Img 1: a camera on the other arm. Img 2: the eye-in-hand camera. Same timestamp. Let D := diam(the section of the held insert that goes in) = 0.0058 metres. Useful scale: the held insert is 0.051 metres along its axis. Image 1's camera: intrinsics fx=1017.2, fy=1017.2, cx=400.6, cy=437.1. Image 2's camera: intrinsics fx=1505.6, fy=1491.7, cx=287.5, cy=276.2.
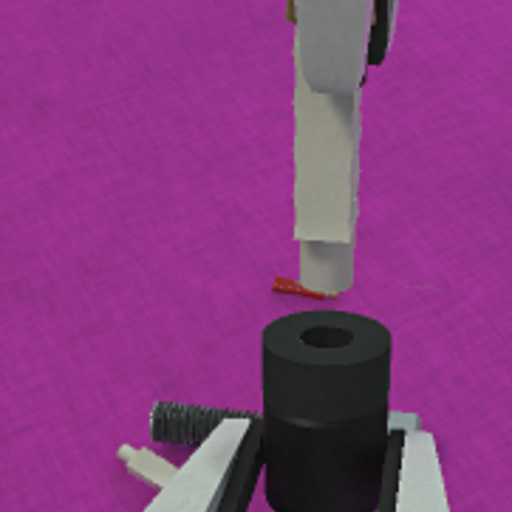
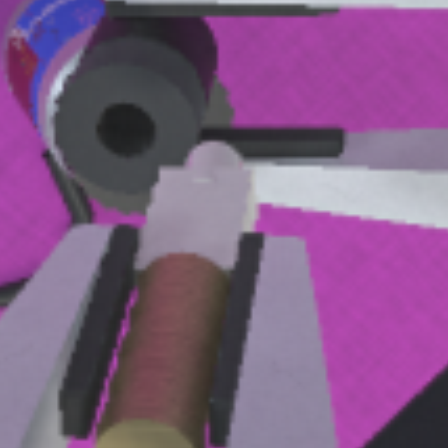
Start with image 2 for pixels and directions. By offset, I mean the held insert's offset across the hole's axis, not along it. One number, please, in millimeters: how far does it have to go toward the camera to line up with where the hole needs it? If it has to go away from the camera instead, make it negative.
-5.0 mm
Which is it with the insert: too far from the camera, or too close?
Too close to the camera, 5.0 mm.
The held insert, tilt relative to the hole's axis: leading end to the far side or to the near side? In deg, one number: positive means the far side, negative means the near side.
0
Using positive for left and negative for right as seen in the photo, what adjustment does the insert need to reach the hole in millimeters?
+10.2 mm
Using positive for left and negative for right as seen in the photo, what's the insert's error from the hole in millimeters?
-10.2 mm
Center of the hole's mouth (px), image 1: (326, 336)
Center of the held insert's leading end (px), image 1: (326, 283)
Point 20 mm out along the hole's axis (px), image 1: (328, 175)
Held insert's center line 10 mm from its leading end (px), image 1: (327, 192)
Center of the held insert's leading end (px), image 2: (215, 165)
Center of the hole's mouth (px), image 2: (126, 130)
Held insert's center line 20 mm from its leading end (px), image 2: (193, 258)
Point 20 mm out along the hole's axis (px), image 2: (95, 214)
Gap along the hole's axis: 0.0115 m
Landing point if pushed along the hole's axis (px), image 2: (225, 119)
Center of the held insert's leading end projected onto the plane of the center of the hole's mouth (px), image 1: (325, 378)
